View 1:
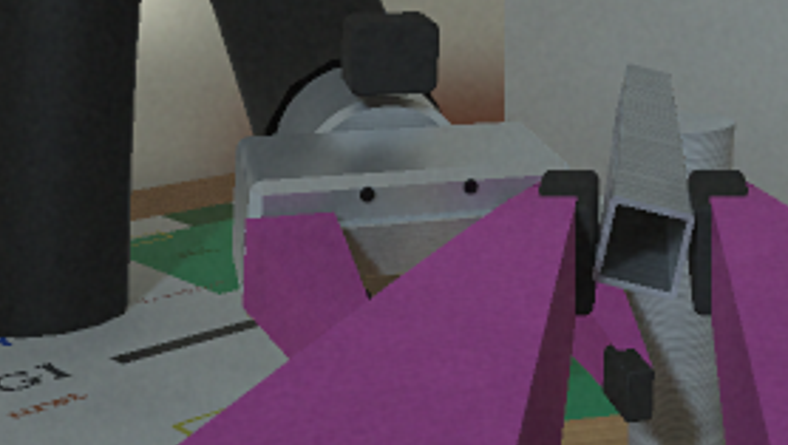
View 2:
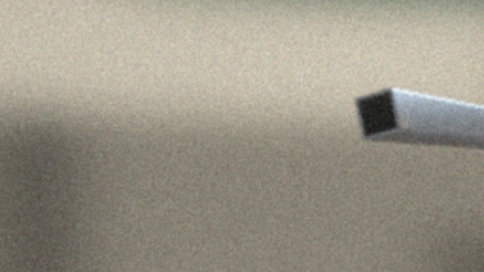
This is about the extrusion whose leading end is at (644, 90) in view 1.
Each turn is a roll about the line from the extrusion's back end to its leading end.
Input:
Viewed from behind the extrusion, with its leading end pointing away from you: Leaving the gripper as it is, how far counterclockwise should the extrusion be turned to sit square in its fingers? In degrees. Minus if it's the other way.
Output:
13
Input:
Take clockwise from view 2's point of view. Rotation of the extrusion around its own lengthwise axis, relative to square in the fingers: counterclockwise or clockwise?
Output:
Counterclockwise
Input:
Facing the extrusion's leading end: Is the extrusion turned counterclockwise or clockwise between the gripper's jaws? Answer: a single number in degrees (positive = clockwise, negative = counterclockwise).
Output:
-13
